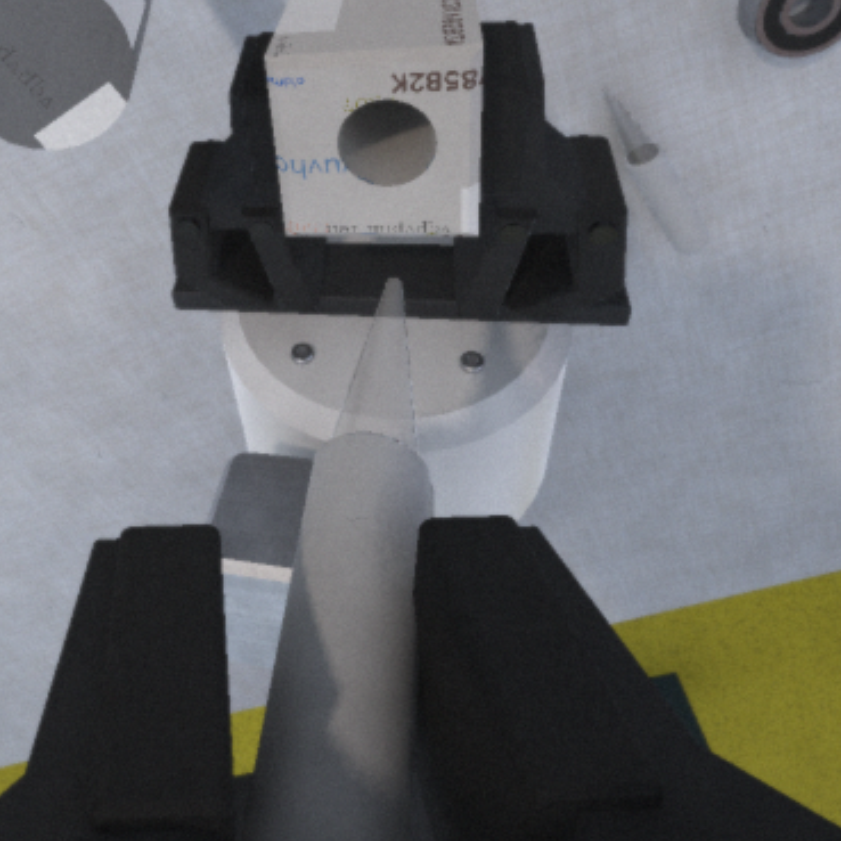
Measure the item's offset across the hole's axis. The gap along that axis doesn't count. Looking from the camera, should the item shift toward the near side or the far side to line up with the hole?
Near side
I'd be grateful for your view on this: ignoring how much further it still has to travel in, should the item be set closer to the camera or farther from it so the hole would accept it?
closer
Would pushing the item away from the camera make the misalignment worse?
Yes
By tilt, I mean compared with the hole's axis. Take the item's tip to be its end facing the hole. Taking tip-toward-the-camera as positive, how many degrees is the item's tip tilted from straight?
4 degrees
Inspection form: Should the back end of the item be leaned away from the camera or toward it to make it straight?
The back end should be leaned 4° toward the camera.
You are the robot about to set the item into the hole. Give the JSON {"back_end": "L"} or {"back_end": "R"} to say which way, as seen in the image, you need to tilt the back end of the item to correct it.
{"back_end": "R"}
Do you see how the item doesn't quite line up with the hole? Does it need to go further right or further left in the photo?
It needs to go further left.
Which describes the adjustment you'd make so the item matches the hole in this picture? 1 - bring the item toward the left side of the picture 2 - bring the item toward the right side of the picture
1
